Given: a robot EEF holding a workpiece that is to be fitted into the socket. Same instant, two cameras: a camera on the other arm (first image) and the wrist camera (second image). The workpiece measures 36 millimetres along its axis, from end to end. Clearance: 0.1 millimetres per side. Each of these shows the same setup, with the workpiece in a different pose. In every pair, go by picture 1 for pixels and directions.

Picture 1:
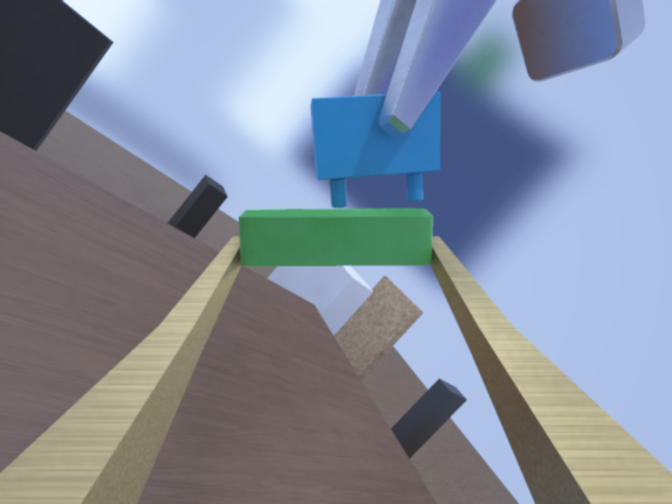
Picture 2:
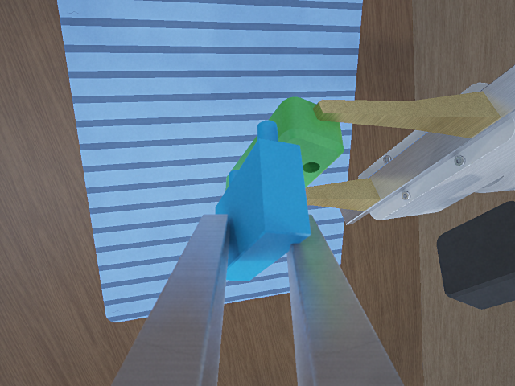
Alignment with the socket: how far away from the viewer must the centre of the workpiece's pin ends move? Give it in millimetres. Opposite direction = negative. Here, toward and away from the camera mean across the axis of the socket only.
-24

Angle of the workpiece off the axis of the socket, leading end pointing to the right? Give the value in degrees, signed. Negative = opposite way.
3

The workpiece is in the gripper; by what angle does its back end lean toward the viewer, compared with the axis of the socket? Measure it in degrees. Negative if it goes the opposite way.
6
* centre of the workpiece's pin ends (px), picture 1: (377, 204)
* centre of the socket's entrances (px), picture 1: (340, 209)

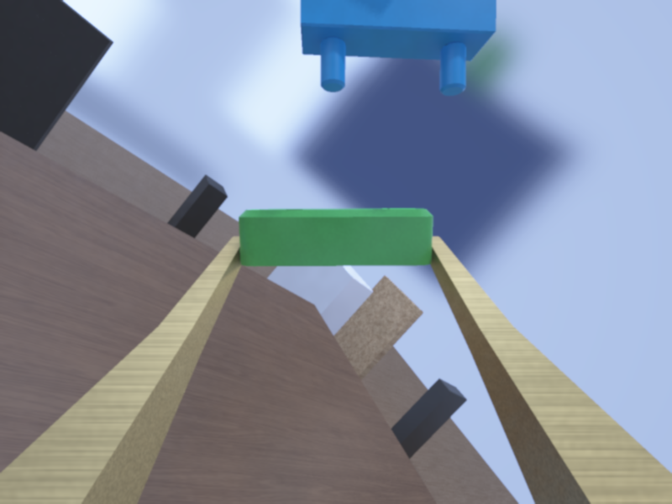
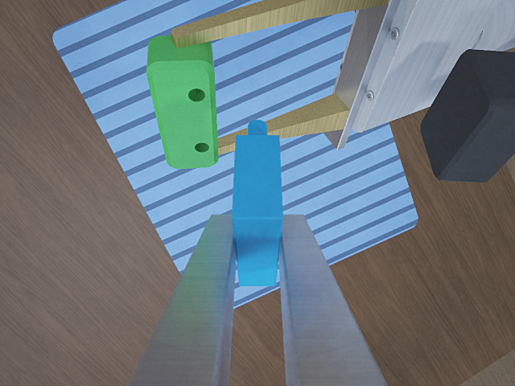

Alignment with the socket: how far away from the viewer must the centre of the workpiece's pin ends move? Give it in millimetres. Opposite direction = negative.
17

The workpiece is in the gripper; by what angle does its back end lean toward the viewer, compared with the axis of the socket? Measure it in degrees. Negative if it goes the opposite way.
-7
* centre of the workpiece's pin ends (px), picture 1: (393, 89)
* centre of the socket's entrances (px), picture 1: (340, 209)
